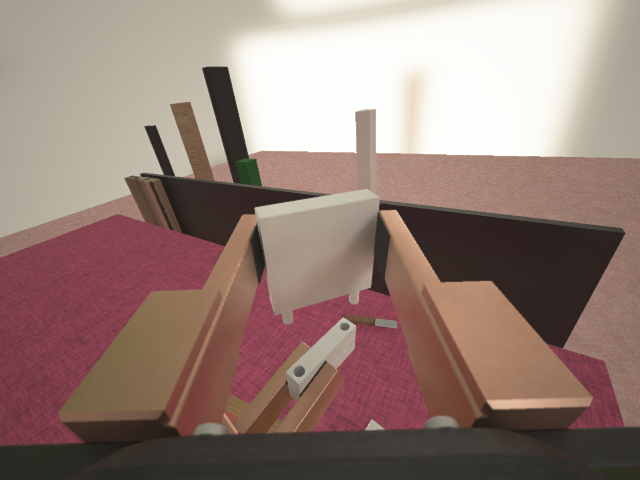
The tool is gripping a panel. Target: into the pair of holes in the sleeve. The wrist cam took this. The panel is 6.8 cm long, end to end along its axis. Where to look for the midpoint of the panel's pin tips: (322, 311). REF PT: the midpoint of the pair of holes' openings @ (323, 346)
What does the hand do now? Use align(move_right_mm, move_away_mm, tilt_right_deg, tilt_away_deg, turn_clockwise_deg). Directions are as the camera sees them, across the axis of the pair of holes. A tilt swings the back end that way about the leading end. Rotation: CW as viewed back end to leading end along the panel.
align(0.0, -7.2, 0, -1, -27)

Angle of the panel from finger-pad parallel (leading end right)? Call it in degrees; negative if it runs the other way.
0

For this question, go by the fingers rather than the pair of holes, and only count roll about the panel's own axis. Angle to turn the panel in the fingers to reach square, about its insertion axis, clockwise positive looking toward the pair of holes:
+20°
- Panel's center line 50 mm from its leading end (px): (319, 236)
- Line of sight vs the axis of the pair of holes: 36°
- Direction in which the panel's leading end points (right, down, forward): [0.03, 0.85, 0.52]
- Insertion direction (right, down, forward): [0.03, 0.85, 0.53]
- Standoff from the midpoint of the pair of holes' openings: 22.6 mm
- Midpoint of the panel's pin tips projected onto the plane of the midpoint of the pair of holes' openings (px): (323, 336)
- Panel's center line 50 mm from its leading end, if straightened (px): (319, 236)
